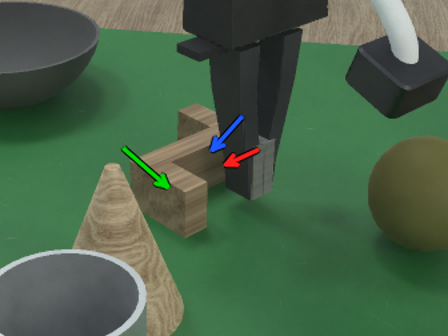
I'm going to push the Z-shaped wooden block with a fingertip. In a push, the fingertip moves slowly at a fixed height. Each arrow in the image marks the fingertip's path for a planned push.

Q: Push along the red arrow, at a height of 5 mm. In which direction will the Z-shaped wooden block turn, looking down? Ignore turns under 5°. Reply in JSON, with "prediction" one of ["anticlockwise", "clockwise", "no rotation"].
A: {"prediction": "no rotation"}
